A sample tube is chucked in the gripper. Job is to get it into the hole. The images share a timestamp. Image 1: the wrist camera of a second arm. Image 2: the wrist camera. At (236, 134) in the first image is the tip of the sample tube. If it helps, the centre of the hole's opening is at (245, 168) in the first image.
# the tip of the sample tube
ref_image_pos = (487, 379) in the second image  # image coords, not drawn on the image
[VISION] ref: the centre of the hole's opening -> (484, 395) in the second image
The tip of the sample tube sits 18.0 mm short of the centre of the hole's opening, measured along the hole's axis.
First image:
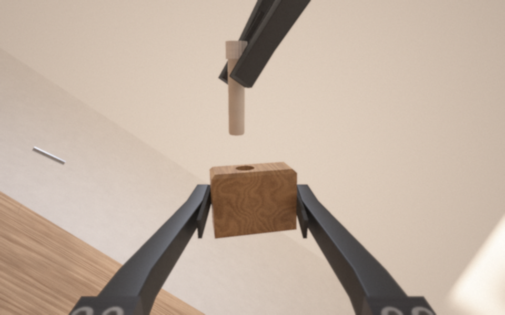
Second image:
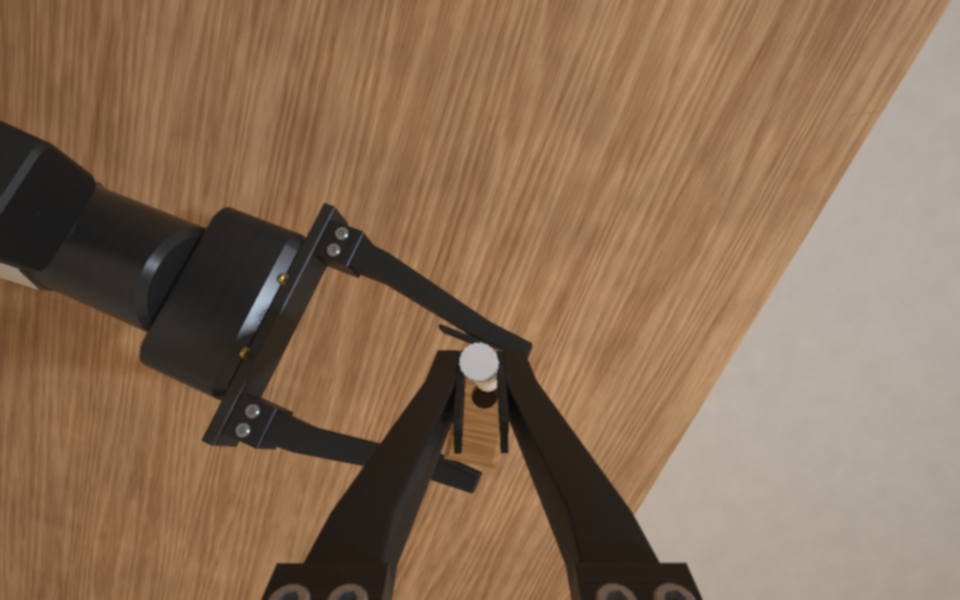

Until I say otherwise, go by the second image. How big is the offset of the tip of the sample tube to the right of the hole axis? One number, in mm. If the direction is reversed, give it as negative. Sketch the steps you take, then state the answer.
Tip at (487, 379), hole at (484, 395)
Gap along the axis ≈ 18.0 mm
Pushed straight in, it lands at (487, 385)
Its miss has a component of 2.7 px to the right
Scale that way ≈ 2.7 px/mm
Offset = 2.7 / 2.7 = 1.0 mm
Answer: 1.0

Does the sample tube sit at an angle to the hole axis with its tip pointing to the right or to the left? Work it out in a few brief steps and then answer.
Tip at (487, 379)
30 mm back along its center line: (481, 368)
If it were straight, that would be at (489, 367)
The difference has a component of 7.6 px to the left
At about 3.46 px/mm, that's 7.6 / 3.46 = 2.2 mm
Its rear end leans asin(2.2 / 30) = 4° that way, so its tip points to the right
Answer: right

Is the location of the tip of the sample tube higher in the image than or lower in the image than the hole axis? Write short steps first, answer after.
Tip at (487, 379), hole at (484, 395)
Gap along the axis ≈ 18.0 mm
Pushed straight in, it lands at (487, 385)
Its miss has a component of 9.9 px toward the top of the picture
Scale that way ≈ 2.72 px/mm
Offset = 9.9 / 2.72 = 3.6 mm
Answer: higher

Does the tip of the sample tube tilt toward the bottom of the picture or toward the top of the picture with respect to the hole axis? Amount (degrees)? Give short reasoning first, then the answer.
Tip at (487, 379)
30 mm back along its center line: (481, 368)
If it were straight, that would be at (489, 367)
The difference has a component of 0.6 px toward the bottom of the picture
At about 3.46 px/mm, that's 0.6 / 3.46 = 0.2 mm
Its rear end leans asin(0.2 / 30) = 0° that way
Answer: 0°
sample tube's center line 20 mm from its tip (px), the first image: (236, 93)
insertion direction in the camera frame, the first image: [0.02, 0.97, 0.22]
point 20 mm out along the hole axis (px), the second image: (485, 389)
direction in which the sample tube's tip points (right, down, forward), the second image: [0.07, 0.25, 0.97]
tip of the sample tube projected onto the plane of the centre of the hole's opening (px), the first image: (237, 168)
